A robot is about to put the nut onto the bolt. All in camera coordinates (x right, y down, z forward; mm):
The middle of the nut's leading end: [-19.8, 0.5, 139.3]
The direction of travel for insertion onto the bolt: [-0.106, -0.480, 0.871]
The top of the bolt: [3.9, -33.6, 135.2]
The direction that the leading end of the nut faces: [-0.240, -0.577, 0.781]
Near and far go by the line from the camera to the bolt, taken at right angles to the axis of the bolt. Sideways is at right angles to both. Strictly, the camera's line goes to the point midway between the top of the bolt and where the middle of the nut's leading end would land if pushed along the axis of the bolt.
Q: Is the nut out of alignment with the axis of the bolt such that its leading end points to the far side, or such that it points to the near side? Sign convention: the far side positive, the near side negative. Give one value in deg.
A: -8

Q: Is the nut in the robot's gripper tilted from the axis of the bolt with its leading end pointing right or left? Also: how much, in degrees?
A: left, 7°

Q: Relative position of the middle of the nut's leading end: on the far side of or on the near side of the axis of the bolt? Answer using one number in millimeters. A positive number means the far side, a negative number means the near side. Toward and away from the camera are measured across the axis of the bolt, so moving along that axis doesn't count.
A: 28.9

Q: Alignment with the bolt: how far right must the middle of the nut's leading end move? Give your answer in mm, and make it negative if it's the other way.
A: 28.2
